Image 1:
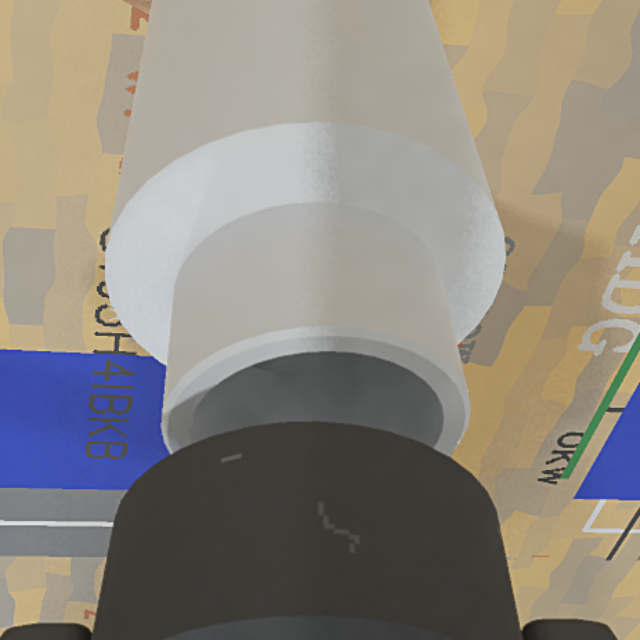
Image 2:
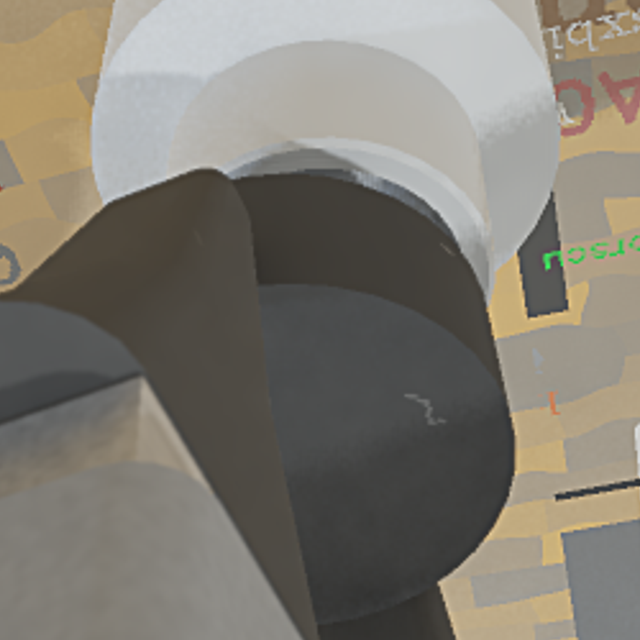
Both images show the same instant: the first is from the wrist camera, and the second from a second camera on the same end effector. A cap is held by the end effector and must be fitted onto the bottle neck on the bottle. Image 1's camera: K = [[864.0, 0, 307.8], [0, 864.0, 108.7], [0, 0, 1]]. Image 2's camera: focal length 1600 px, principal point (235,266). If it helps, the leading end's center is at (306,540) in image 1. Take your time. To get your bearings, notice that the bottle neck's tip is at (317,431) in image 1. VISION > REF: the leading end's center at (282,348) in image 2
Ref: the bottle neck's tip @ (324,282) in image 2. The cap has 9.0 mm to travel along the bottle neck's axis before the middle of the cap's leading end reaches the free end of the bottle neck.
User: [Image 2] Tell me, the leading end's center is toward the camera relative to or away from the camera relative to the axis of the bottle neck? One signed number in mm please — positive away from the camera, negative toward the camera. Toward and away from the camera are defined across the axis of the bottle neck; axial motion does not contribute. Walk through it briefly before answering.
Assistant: Image 2: leading end at (282,348), bottle neck at (324,282)
Image 1: leading end at (306,540), bottle neck at (317,431)
Let g be the gap along the axis, d the offset away from image 2's camera, and s the offset to the right in image 2
s ≈ -3.6 mm
In image 2 it looks 5.5 mm out along the axis: 0.63 g + 0.77 d + 0.02 s = 5.5
In image 1 it looks -1.7 mm across the axis (right is positive): 0.91 d + 0.42 s = -1.7
Solving: g = 9.1 mm, d = -0.2 mm
Final answer: -0.2
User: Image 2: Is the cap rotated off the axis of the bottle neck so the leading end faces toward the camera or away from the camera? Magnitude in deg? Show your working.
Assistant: If it were straight, the cap would be seen about 42° from end-on
It's seen about 38° from end-on
Its rear end leans 42 - 38 = 4° toward the camera, so its leading end points away from the camera
Final answer: away, 4°
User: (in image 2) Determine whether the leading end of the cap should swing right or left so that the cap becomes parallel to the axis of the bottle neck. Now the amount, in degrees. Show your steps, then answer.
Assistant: Leading end at (282,348)
10 mm back along its center line: (285,425)
If it were straight, that would be at (280,431)
The difference has a component of 5.1 px right
At about 12.54 px/mm, that's 5.1 / 12.54 = 0.4 mm
Its rear end leans asin(0.4 / 10) = 2° that way, so its leading end points left
Final answer: right, 2°
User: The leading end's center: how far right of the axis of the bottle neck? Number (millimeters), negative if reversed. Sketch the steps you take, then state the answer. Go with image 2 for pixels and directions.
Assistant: Leading end at (282,348), bottle neck at (324,282)
Gap along the axis ≈ 9.0 mm
Pushed straight on, it lands at (284,281)
Its miss has a component of 40.3 px left
Scale that way ≈ 11.22 px/mm
Offset = 40.3 / 11.22 = 3.6 mm
Final answer: -3.6
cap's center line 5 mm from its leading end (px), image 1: (306,596)
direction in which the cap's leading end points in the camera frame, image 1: [-0.01, -0.55, 0.83]
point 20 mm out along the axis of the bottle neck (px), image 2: (325,441)
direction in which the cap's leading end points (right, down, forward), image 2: [0.00, -0.57, 0.82]
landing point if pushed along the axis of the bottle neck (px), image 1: (302,450)
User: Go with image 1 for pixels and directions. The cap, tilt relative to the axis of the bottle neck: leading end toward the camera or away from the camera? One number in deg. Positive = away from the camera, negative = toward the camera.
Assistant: 4
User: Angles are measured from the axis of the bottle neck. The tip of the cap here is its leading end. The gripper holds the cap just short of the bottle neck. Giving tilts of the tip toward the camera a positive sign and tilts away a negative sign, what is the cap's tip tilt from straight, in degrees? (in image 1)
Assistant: -4°
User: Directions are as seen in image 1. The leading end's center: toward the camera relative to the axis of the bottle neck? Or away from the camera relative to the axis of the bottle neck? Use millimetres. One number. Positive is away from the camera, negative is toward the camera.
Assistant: 3.2
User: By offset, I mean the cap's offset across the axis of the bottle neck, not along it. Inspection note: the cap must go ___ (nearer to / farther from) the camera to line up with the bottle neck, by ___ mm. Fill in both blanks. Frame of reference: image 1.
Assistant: Nearer to, 3.2 mm
